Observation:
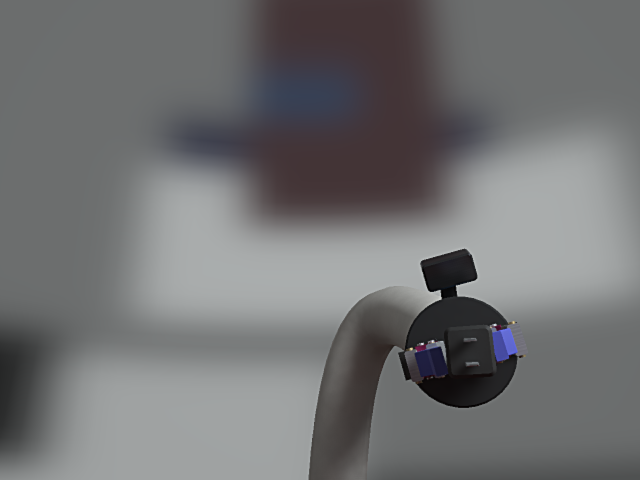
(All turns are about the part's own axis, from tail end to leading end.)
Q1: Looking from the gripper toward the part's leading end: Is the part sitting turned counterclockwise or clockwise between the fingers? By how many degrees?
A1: Counterclockwise, 10°
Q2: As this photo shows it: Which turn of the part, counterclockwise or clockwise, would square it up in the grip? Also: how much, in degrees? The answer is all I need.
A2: Counterclockwise, 10°
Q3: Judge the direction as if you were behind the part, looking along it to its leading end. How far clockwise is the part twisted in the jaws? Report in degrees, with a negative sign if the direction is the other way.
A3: -10
